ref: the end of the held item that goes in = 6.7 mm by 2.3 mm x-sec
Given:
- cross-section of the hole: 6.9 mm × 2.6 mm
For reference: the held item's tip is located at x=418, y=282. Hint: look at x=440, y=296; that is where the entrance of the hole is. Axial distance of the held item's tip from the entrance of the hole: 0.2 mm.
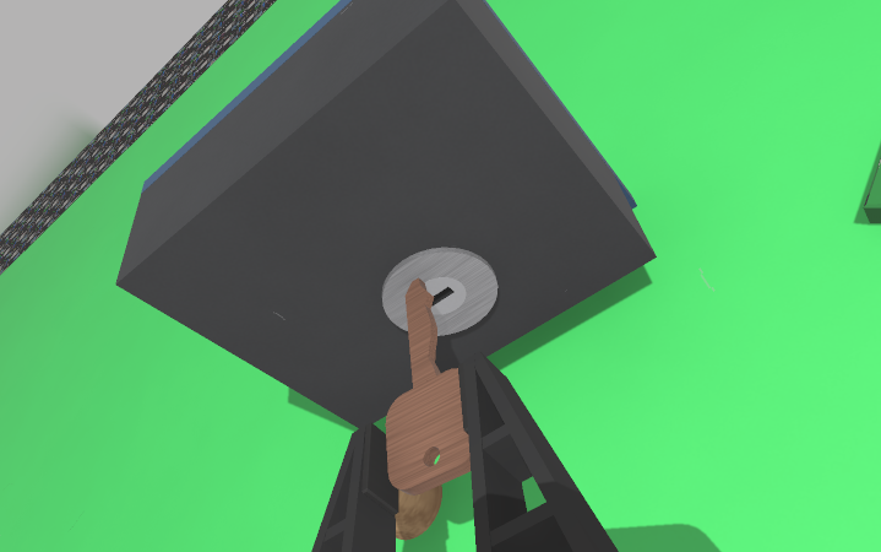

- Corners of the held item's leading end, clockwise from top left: x=411, y=281, x=418, y=277, x=424, y=282, x=418, y=286
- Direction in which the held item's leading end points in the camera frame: [-0.07, -0.74, 0.67]
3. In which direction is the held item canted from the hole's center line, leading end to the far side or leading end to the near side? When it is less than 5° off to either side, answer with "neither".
neither
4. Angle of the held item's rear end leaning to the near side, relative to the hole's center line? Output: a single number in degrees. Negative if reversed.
-2
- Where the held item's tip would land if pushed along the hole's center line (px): x=418, y=281
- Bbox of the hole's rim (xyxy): [425, 286, 454, 306]
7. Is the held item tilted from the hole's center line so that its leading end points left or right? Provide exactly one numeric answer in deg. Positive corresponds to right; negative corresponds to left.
2
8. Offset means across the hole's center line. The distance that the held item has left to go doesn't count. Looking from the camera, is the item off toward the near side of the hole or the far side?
Near side
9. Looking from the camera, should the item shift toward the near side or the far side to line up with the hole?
Far side
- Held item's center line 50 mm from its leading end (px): x=438, y=471
